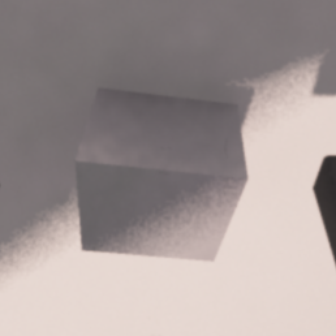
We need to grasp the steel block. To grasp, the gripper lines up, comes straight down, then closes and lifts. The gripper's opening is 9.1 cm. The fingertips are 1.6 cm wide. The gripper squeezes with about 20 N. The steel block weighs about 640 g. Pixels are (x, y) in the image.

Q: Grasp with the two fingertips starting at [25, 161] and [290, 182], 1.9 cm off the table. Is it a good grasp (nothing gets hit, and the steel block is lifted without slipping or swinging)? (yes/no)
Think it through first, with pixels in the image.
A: Way in: clear.
The fingers overlap it by 1.3 cm from their tips.
Width at the pads: 4.9 cm
Once gripped, the pads press on it head-on.
Weight: about 640 g
Center of mass: [158, 178], 0.8 cm horizontally from the middle of where it's gripped
The pads can hold that.
Answer: yes
